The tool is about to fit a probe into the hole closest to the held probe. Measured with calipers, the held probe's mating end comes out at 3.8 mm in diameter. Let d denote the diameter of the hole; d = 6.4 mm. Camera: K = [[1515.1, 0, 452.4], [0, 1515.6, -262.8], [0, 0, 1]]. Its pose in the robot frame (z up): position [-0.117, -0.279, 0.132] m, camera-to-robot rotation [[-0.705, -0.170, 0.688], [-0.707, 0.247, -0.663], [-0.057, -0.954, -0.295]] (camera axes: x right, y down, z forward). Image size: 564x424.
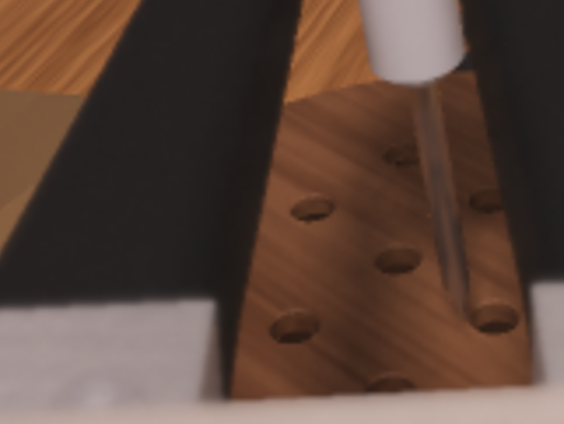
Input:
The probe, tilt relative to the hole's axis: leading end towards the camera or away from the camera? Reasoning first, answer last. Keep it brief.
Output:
If it were straight, the probe would be seen about 52° from end-on
It's seen about 50° from end-on
Its upper end leans 52 - 50 = 2° towards the camera, so its leading end points away from the camera
Final answer: away
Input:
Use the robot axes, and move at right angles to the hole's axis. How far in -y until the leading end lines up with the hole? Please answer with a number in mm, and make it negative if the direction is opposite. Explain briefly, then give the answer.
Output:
Move right ≈ 4.3 mm, along [-0.69, -0.73, 0.00]
Move away from the camera ≈ 3.3 mm, along [0.73, -0.69, 0.00]
y: 4.3 × -0.73 + 3.3 × -0.69 = -5.4 mm
Final answer: 5.4
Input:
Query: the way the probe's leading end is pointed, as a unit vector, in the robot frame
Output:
[-0.03, -0.09, -1.00]
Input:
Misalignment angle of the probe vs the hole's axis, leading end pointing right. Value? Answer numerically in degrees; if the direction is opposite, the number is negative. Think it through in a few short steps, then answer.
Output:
Leading end at [462, 316]
30 mm back along its center line: [428, 121]
If it were straight, that would be at [448, 113]
The difference has a component of 20.6 px left
At about 8.04 px/mm, that's 20.6 / 8.04 = 2.6 mm
Its upper end leans asin(2.6 / 30) = 5° that way, so its leading end points right
Final answer: 5
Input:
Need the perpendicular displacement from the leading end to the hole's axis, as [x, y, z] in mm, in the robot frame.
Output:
[-0.5, -5.4, 0.0]
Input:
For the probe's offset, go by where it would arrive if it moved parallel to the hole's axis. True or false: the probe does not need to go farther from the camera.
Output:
False
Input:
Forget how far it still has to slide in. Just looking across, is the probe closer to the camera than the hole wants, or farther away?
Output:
closer
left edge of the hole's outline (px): [470, 317]
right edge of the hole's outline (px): [518, 314]
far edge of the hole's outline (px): [493, 300]
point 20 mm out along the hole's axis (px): [487, 186]
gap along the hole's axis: 3.0 mm
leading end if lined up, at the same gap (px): [493, 297]
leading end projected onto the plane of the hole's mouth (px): [463, 335]
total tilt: 5°
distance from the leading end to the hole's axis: 5.4 mm
